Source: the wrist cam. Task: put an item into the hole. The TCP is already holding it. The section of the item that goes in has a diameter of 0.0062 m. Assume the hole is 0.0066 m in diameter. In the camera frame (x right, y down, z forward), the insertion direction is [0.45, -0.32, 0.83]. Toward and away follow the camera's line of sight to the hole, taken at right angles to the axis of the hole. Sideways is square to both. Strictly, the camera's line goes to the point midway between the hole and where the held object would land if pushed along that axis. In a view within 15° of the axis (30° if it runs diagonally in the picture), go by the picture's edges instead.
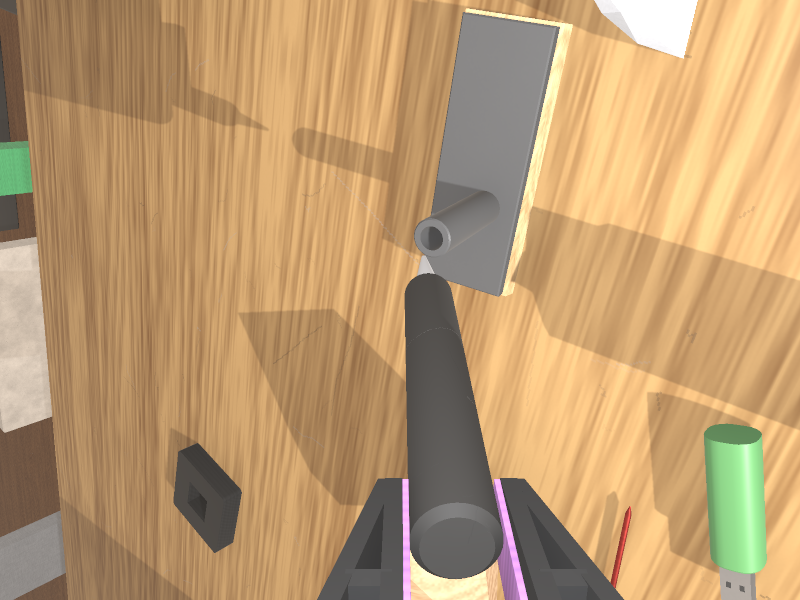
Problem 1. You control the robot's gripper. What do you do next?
Swing the item's tail end 15 degrees up in the image and 23 degrees away from the camera, pivoting on its tip. Move the item 3 mm up in the image and 5 mm away from the camera. Then guide it straight in.
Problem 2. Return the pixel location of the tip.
x=423, y=257
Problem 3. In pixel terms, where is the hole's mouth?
x=431, y=238
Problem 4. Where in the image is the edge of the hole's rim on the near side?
x=440, y=232
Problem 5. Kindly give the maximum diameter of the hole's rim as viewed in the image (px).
25
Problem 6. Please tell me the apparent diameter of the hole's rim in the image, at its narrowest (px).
22
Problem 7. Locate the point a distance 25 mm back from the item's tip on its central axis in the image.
x=427, y=293
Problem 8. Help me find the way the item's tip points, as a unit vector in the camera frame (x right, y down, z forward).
[0.00, -0.35, 0.94]
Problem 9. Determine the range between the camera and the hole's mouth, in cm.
17.8 cm
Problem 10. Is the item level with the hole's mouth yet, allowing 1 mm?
No
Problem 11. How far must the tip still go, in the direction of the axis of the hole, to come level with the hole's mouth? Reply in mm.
17 mm
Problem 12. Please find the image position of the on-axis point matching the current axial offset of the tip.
x=403, y=255
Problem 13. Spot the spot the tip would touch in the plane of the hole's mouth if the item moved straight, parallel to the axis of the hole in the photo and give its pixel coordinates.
x=450, y=240
